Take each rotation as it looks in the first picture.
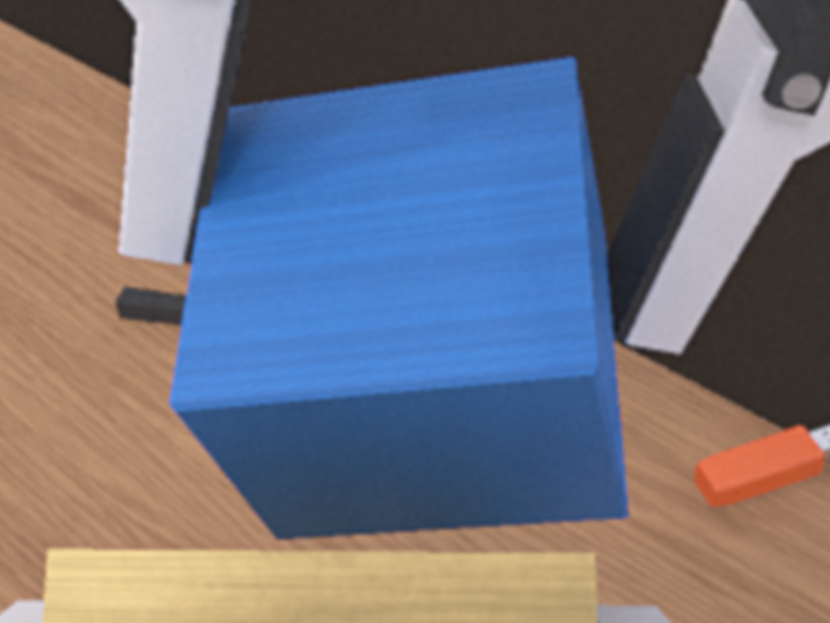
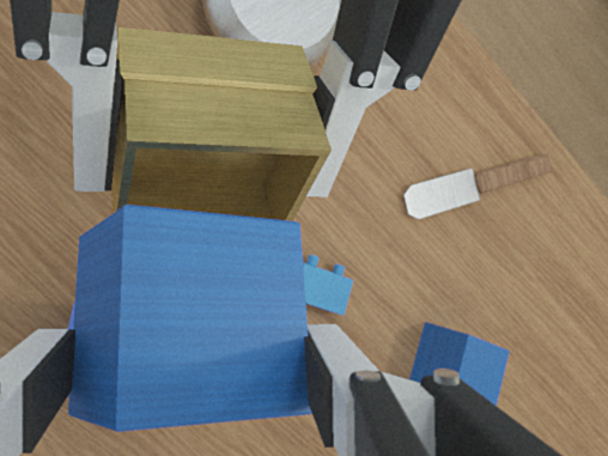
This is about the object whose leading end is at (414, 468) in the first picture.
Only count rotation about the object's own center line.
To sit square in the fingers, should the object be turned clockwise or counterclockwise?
Clockwise
